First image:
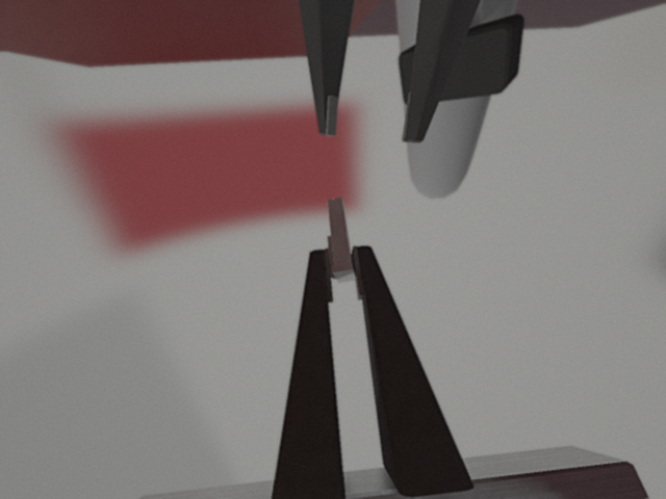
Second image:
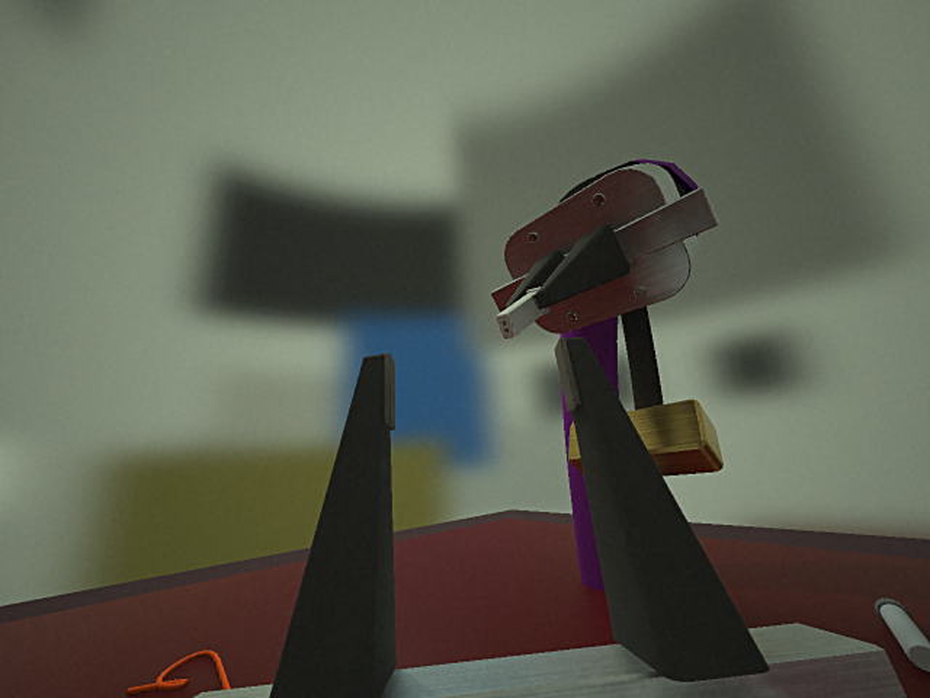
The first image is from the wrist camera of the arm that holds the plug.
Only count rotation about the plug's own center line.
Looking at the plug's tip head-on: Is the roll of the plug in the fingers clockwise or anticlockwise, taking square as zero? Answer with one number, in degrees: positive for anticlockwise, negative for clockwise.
-9.9

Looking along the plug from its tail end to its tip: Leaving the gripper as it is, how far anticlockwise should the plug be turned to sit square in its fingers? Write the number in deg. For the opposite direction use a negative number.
-9.9

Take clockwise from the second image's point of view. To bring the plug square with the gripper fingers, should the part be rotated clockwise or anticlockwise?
anticlockwise

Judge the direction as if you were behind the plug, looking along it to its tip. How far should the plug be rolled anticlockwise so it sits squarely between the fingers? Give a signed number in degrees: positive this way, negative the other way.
-9.9
